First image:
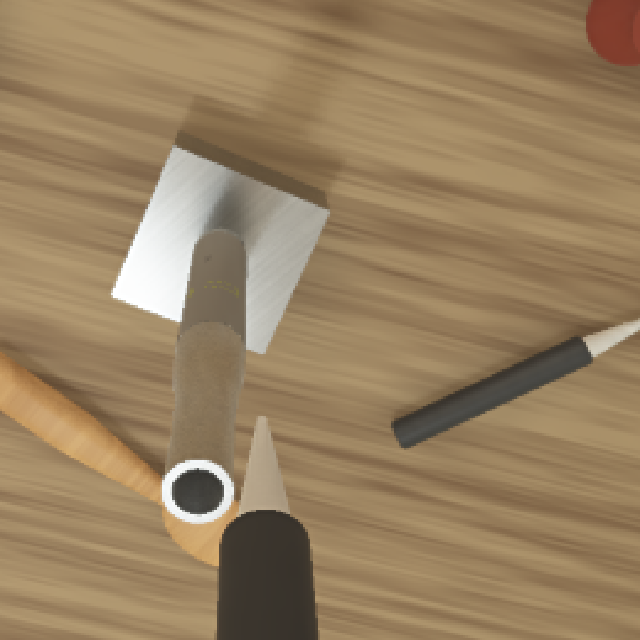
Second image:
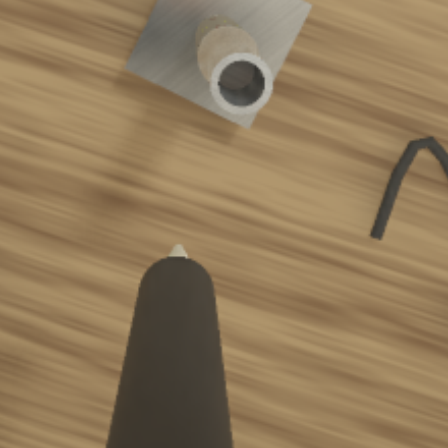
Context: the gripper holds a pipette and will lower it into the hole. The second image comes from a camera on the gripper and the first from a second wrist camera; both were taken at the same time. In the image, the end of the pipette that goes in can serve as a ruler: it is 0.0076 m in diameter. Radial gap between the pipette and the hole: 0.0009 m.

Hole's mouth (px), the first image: [197, 491]
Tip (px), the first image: [261, 420]
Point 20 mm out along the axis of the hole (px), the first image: [191, 558]
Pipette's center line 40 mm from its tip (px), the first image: [266, 621]
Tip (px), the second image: [178, 248]
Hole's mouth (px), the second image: [241, 83]
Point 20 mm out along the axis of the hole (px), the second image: [248, 97]
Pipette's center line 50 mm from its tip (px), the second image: [174, 350]
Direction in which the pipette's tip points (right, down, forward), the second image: [0.02, -0.02, 1.00]
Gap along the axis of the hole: 25.0 mm
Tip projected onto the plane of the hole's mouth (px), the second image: [180, 209]
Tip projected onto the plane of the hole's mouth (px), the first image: [259, 352]

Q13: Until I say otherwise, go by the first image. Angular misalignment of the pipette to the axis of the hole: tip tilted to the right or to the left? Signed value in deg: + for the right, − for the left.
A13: -0.3

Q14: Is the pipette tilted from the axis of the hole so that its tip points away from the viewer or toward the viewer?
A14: Toward

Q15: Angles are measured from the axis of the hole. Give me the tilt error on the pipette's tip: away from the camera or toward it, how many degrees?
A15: Toward the camera, 5.2°

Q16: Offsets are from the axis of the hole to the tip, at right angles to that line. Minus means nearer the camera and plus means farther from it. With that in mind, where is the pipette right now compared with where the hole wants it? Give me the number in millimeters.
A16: -26.9 mm

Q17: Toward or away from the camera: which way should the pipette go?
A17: Away from the camera
